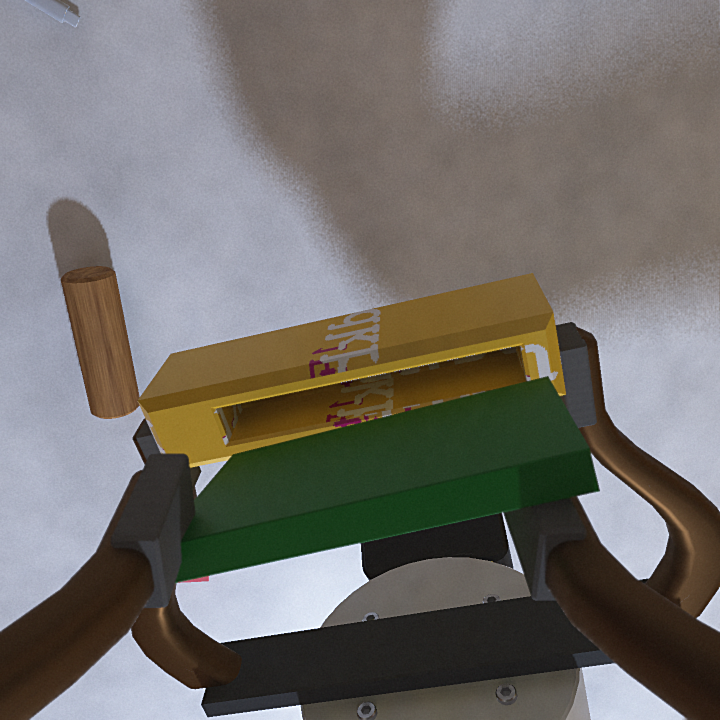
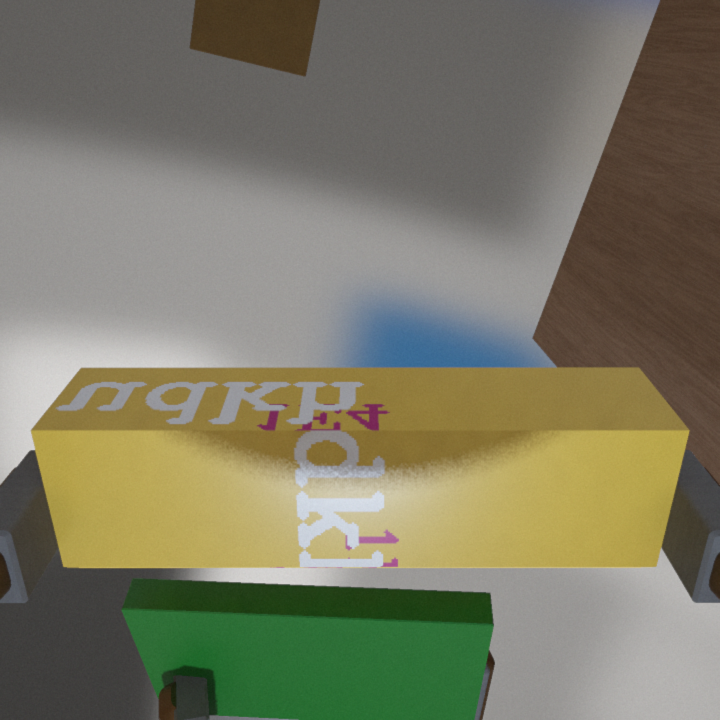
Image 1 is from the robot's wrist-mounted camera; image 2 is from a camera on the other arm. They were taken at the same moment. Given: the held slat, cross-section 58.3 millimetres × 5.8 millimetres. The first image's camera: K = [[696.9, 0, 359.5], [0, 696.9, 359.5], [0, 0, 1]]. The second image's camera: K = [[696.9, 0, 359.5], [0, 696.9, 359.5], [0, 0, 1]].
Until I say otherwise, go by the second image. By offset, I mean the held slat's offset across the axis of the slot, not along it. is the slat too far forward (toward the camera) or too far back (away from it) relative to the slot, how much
too far forward, 1.2 mm
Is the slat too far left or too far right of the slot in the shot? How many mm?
Left, 4.1 mm
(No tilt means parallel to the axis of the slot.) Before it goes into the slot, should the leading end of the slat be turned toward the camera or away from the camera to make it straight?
away
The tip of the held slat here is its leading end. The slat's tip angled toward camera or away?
toward
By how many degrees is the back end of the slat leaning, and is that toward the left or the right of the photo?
2°, toward the right.
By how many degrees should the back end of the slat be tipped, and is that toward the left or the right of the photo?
2°, toward the left.
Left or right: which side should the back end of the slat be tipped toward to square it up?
Left
